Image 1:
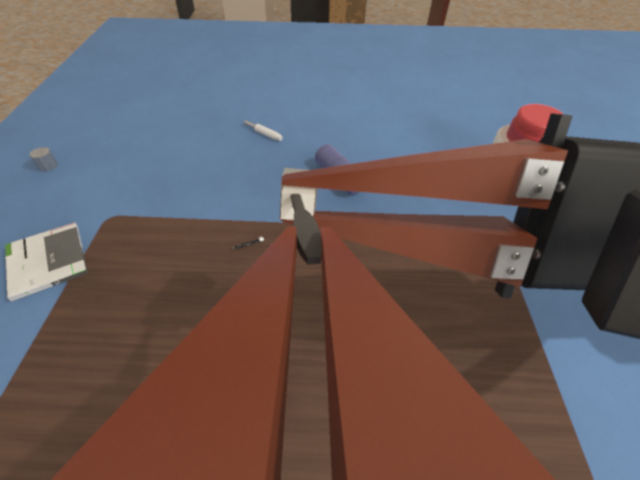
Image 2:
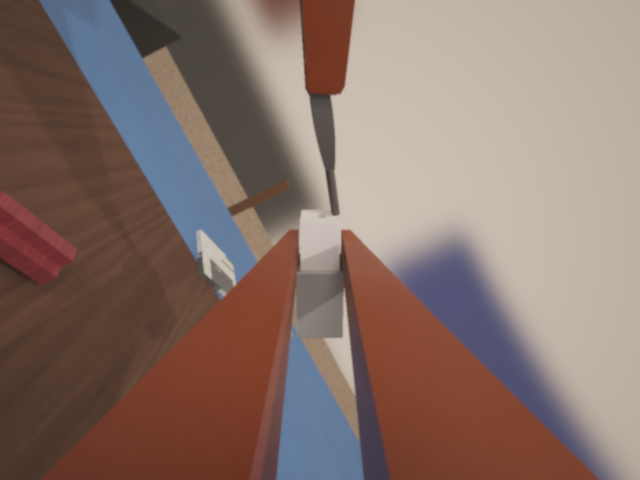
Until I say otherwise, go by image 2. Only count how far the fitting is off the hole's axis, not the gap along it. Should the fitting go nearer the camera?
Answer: Yes

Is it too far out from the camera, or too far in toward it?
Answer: Too far out from the camera, 1.3 mm.

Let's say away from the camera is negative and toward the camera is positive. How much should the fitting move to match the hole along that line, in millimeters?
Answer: +1.3 mm

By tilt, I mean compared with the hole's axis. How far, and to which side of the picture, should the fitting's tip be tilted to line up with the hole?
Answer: 8° to the left

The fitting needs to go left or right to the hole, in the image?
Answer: Left

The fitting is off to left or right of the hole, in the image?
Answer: Right

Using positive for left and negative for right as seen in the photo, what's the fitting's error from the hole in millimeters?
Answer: -5.0 mm

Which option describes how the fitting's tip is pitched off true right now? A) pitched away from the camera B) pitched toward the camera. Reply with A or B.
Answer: A

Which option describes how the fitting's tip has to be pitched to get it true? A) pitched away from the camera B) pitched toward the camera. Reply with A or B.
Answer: B

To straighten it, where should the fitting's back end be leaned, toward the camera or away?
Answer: It should be leaned away from the camera.
